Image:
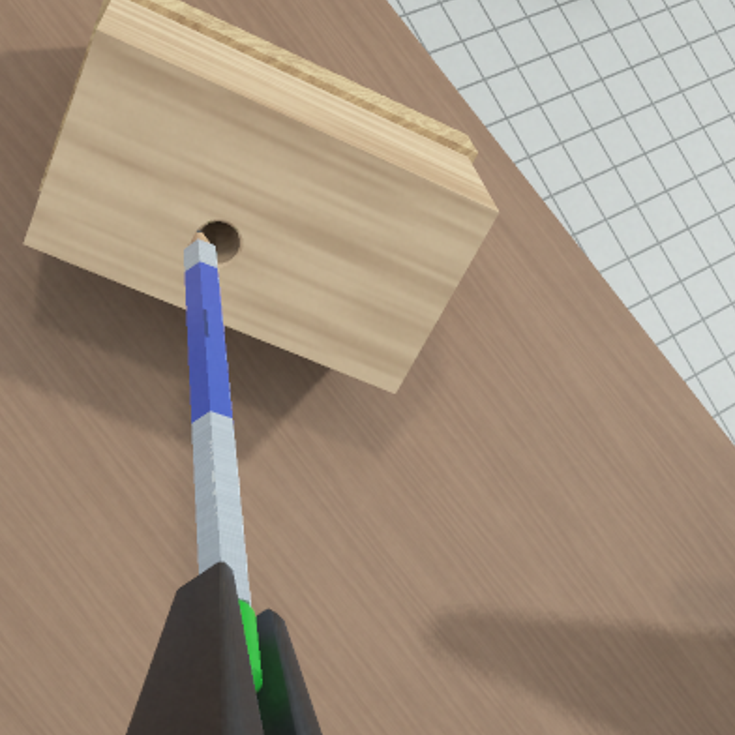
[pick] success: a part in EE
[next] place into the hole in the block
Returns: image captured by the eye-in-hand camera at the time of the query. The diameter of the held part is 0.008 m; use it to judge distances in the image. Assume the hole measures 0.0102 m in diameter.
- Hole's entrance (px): (218, 243)
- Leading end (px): (198, 231)
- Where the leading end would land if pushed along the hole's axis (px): (199, 220)
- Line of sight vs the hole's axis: 20°
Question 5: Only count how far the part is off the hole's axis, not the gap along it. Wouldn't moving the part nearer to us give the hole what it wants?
No
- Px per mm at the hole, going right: 4.3
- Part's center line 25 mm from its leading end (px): (202, 281)
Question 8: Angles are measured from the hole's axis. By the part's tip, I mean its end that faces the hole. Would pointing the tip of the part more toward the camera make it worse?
Yes
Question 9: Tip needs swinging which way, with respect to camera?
Away from the camera.
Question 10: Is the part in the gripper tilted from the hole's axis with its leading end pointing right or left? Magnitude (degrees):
3° left
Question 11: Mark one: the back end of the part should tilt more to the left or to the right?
left
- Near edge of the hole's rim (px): (219, 222)
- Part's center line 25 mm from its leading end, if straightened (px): (195, 272)
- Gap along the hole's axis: 7.0 mm
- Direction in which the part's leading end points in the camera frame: [-0.06, -0.63, 0.78]
